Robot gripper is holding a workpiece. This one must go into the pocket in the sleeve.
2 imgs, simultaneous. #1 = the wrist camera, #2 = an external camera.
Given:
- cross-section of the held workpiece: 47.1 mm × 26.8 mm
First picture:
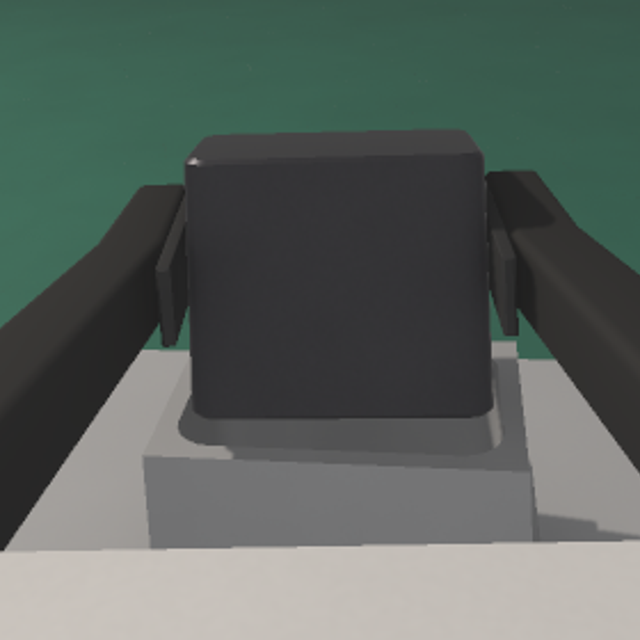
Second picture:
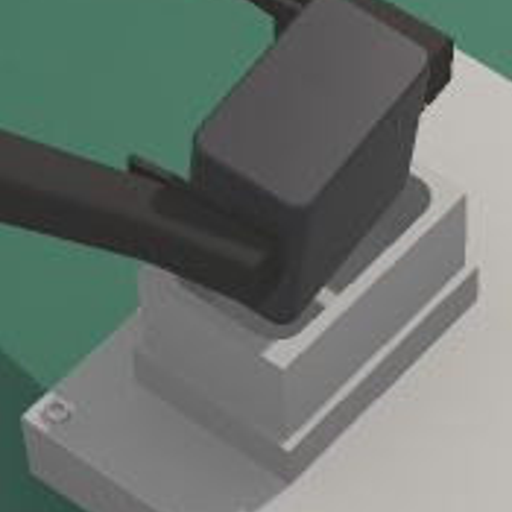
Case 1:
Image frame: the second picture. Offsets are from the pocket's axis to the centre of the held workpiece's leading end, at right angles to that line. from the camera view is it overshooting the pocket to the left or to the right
to the left
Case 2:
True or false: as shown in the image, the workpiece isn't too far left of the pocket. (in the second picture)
False
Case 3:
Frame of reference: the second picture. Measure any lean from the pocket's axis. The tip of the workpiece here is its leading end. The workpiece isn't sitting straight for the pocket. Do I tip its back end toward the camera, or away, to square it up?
Away
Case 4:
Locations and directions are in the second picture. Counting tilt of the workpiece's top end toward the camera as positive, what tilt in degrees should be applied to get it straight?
-6°
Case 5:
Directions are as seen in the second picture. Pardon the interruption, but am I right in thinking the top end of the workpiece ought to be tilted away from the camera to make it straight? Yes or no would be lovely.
Yes
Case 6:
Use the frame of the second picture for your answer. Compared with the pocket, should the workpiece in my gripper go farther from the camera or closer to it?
It should go closer to the camera.
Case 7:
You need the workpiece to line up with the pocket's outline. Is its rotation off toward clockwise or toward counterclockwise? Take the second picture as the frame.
It's off toward counterclockwise.
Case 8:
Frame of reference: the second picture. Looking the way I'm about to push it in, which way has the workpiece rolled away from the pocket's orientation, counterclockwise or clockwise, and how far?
Counterclockwise, 6°.
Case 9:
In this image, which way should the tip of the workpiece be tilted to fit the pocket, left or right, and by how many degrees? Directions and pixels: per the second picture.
Right, 6 degrees
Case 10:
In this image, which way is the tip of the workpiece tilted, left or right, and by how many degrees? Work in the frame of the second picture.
Left, 6 degrees
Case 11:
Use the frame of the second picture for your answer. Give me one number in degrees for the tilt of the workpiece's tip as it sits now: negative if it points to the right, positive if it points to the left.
+6°
